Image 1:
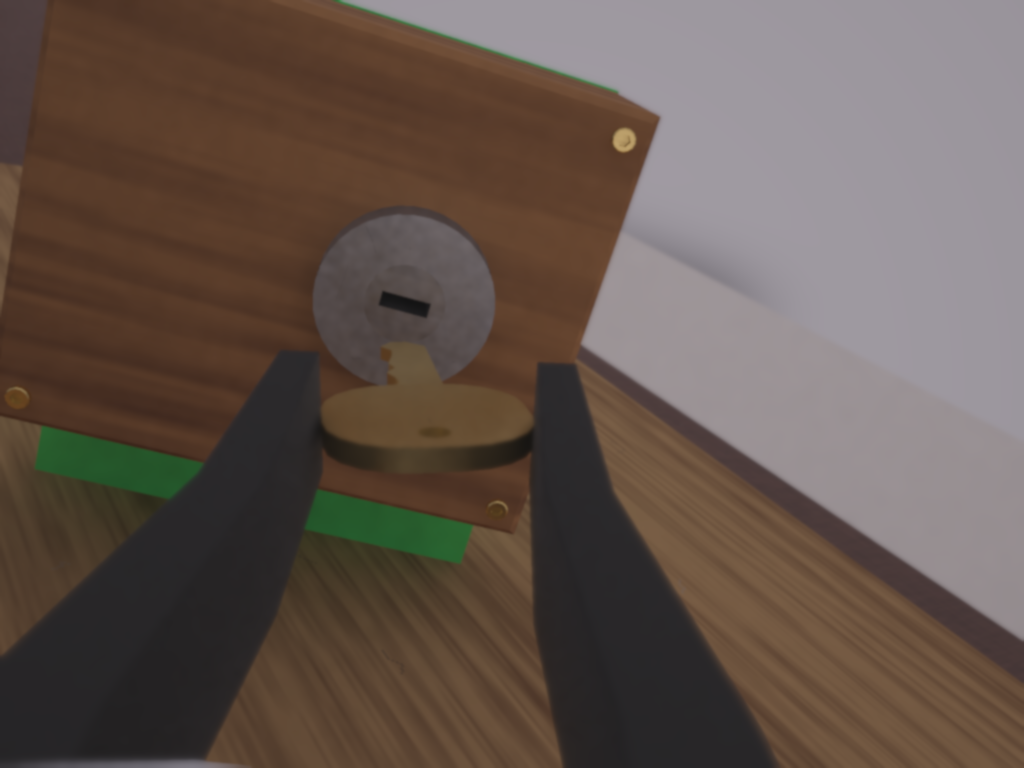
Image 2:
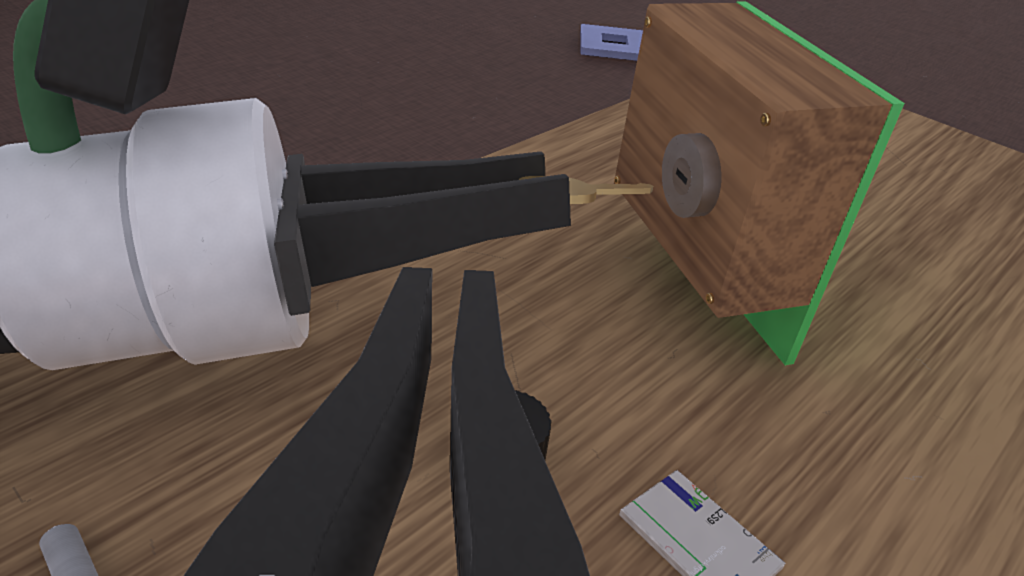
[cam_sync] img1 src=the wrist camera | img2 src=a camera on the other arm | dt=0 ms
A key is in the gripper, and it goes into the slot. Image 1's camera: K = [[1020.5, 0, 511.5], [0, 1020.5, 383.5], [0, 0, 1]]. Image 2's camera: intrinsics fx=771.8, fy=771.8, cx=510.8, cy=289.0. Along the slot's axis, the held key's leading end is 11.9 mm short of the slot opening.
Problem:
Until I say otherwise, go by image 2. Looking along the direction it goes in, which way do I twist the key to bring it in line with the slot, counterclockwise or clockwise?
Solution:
Twist it 14.7° clockwise.
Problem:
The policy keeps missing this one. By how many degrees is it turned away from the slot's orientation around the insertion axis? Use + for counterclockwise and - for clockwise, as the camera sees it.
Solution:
14.7°
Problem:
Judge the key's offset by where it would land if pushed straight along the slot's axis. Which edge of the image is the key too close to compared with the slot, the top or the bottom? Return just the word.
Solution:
bottom
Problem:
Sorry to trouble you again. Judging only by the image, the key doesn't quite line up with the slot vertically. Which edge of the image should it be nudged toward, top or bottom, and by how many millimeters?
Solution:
Top, 3.3 mm
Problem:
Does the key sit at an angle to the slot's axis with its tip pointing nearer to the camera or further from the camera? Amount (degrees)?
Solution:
7.2° further
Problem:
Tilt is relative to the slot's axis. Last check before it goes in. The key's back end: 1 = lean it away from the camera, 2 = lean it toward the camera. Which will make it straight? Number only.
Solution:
1
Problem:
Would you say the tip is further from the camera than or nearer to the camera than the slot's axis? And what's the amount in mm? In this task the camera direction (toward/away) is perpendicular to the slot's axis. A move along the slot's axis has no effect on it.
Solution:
2.1 mm further
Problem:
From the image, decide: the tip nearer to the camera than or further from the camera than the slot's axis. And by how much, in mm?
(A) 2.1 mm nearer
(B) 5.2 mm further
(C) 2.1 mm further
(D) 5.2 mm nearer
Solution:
C
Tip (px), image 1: (397,348)
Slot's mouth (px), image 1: (404,304)
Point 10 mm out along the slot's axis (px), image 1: (404,322)
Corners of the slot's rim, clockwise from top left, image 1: (382,290), (431,303), (426,318), (378,305)
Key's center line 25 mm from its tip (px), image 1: (414,391)
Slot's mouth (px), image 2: (681,176)
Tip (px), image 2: (651,187)
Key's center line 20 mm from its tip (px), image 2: (605,188)
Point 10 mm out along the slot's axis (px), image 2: (657,178)
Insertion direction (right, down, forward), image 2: [0.95, -0.12, 0.28]
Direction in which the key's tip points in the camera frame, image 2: [0.91, -0.07, 0.40]
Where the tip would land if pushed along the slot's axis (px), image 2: (679,185)
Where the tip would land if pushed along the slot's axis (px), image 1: (398,325)
